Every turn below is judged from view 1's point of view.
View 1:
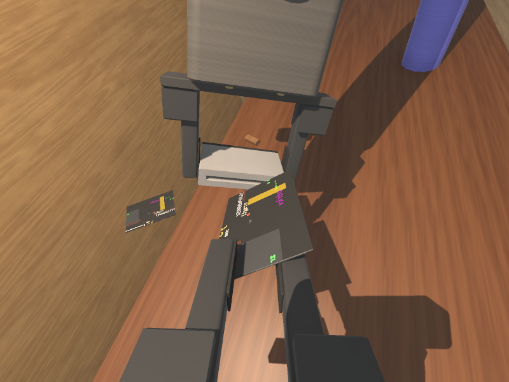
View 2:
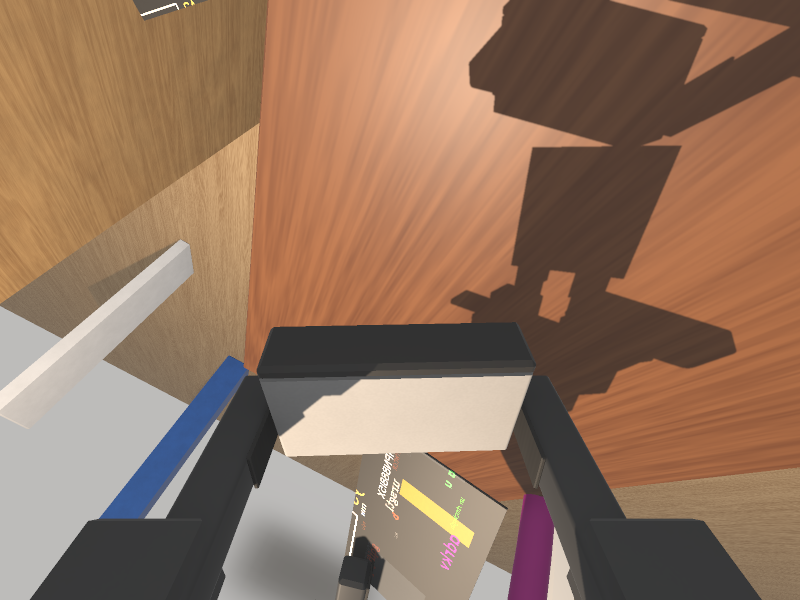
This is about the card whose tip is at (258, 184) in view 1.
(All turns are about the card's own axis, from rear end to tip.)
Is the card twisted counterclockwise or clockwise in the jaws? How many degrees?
counterclockwise, 29°
